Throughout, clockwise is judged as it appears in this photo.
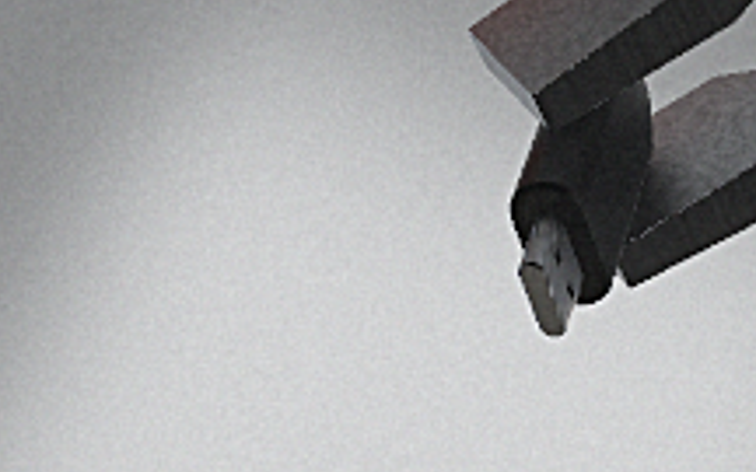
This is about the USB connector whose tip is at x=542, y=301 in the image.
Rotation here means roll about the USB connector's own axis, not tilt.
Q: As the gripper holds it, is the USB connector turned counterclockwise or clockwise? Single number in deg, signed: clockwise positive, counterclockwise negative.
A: 6
